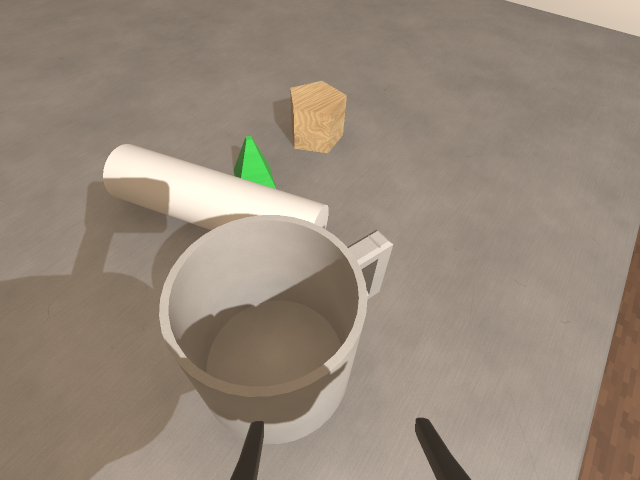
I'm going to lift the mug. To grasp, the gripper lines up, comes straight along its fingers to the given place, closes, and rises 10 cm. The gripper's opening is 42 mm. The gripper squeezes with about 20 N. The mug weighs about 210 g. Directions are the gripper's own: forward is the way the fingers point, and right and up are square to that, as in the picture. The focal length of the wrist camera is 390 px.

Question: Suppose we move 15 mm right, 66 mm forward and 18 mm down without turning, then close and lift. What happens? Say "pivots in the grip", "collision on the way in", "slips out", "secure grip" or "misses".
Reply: collision on the way in

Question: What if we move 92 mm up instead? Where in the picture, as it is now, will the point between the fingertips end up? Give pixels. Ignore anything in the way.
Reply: (344, 81)
